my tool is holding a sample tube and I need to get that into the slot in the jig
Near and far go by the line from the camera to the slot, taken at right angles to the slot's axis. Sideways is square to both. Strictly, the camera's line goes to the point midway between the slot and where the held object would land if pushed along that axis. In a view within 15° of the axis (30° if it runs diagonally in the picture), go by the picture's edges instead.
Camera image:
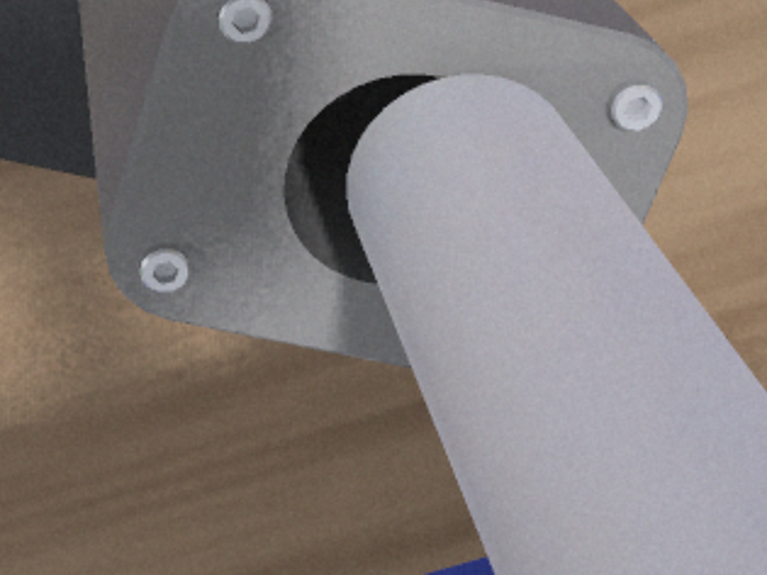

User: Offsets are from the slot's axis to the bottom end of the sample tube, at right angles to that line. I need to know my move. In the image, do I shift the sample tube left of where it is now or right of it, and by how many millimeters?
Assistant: Left of it, 4.4 mm

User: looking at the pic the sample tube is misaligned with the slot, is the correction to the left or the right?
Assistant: to the left
